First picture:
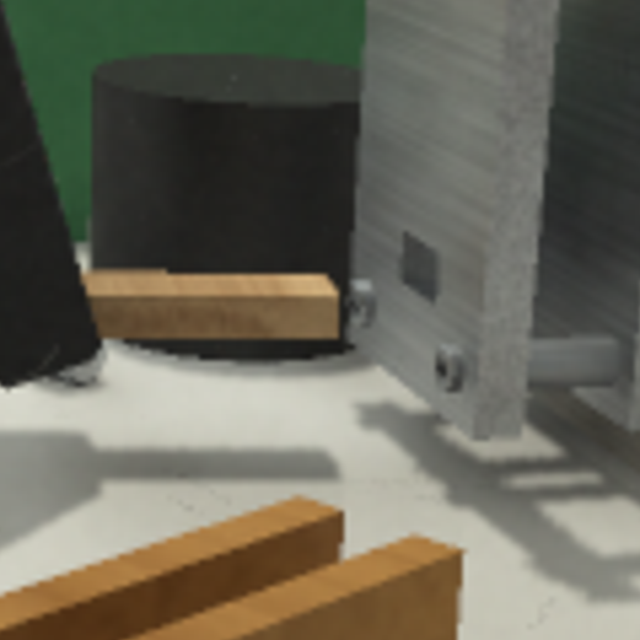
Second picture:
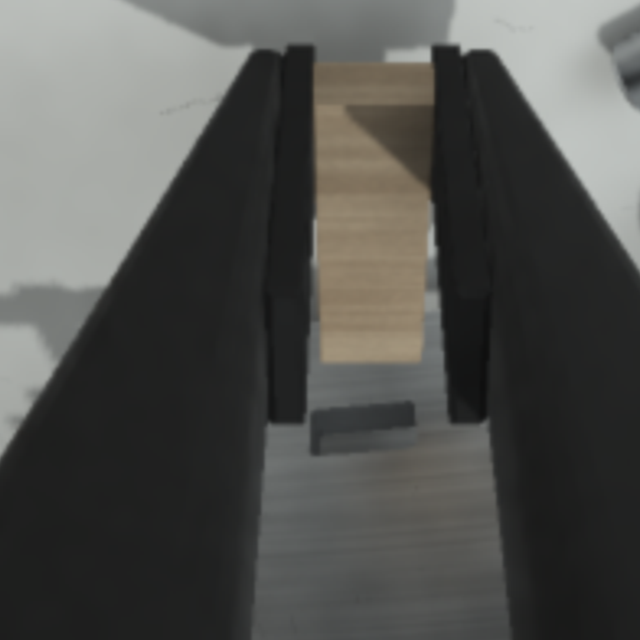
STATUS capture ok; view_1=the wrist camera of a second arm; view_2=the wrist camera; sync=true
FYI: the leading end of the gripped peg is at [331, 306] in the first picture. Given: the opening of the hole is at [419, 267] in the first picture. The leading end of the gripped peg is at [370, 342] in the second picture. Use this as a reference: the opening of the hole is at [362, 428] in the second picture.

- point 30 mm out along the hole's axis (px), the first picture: [123, 276]
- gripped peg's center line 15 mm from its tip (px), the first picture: [179, 305]
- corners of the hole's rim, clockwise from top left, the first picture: [403, 230], [440, 253], [436, 306], [400, 281]
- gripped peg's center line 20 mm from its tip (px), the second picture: [372, 208]
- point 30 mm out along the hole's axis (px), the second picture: [299, 242]
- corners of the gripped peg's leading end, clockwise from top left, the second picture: [321, 322], [420, 322], [421, 362], [320, 362]
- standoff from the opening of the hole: 8.3 mm
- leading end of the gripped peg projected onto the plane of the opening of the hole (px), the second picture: [385, 388]
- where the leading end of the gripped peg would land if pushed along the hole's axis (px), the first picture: [409, 303]
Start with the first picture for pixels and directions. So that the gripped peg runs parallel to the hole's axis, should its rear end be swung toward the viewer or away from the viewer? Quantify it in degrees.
9° toward
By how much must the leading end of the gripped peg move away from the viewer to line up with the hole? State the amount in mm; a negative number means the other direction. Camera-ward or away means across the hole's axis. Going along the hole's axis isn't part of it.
-3.2
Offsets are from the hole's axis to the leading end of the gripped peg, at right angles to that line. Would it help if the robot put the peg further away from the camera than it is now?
No
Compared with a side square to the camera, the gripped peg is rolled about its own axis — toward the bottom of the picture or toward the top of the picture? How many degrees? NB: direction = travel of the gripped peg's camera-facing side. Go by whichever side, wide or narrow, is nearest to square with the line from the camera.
Unclear from this view: probably between 5° up and 23° down. I'd look again from closer, or from another side.
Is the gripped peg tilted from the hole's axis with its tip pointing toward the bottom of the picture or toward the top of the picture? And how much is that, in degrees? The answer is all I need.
2° down
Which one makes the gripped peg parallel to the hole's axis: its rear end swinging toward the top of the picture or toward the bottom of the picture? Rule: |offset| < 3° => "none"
none
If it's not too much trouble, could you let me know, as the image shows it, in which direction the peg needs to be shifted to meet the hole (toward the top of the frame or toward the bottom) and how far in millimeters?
Toward the top of the frame, 3.5 mm
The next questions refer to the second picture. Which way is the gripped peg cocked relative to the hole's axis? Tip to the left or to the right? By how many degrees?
9° left
